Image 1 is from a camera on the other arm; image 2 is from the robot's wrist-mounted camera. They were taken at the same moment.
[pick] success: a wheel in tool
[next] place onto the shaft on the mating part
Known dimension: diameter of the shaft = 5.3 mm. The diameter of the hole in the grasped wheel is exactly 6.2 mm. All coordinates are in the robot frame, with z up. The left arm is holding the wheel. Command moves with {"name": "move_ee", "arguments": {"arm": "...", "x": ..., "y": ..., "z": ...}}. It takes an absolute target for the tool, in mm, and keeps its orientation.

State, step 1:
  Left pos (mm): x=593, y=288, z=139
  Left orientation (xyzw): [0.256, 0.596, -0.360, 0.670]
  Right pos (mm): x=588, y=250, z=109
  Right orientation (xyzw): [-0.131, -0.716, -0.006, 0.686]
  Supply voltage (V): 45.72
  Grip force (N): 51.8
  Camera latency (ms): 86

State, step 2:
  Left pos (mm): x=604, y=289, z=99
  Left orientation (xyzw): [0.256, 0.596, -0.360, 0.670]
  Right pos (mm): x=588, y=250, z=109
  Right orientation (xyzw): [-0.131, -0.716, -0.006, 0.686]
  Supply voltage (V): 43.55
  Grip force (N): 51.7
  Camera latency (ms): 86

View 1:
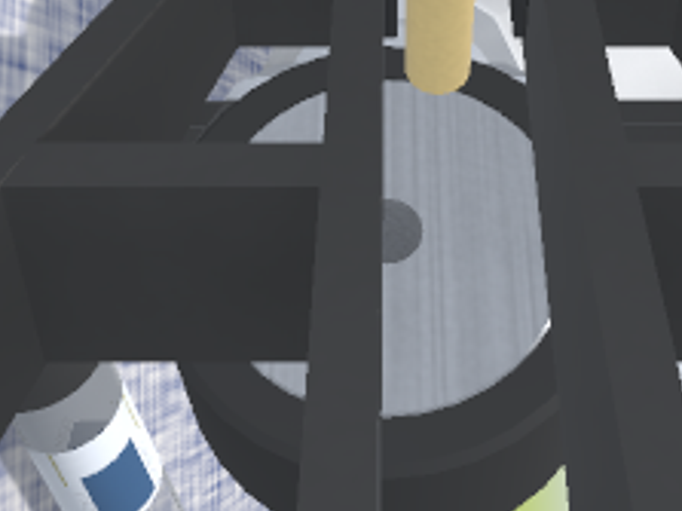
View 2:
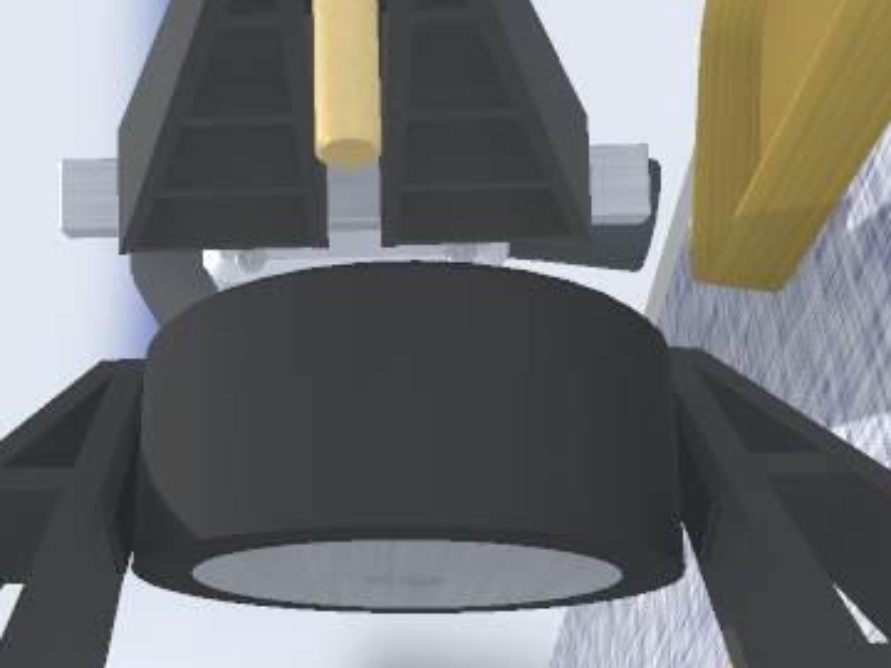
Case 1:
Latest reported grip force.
51.7 N
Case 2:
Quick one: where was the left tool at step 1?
x=593, y=288, z=139
